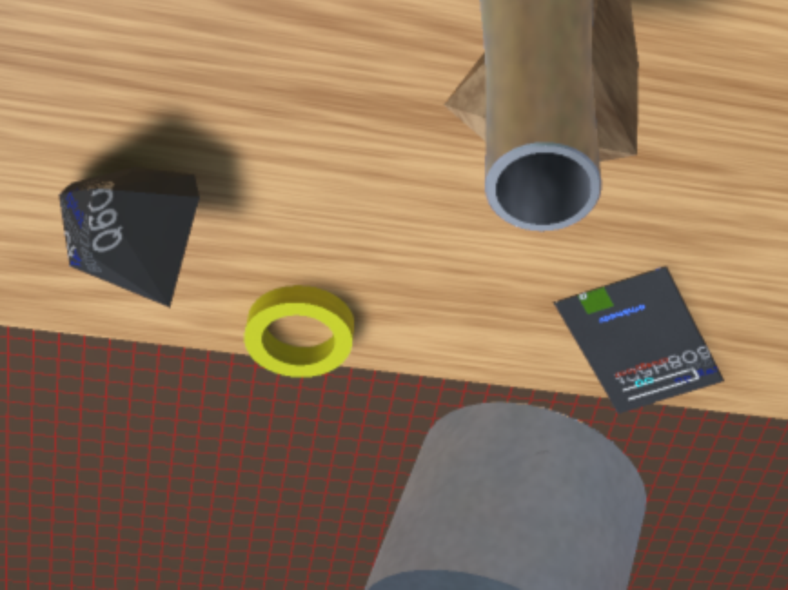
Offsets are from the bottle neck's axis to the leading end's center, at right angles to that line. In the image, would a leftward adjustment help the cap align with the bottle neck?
No
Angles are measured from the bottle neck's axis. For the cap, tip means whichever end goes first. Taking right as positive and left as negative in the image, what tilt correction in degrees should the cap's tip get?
-16°
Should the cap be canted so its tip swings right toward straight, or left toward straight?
Left
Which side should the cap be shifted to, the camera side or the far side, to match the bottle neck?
The far side, 7.3 mm.
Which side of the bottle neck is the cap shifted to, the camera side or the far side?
The camera side, 7.3 mm.
